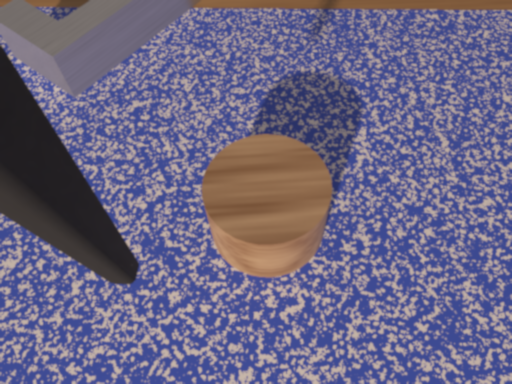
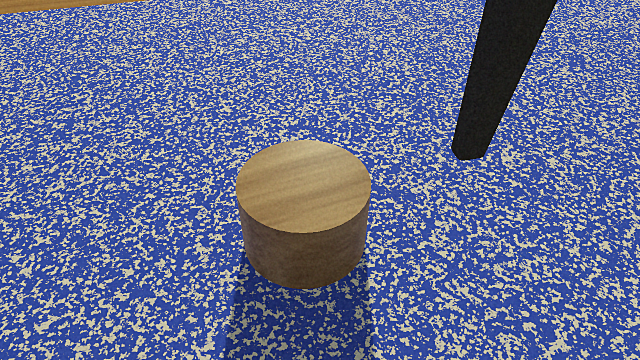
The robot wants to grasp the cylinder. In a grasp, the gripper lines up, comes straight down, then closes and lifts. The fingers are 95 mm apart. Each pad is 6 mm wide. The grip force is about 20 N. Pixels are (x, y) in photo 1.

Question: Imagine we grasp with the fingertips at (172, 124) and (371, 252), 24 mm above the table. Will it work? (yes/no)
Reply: yes
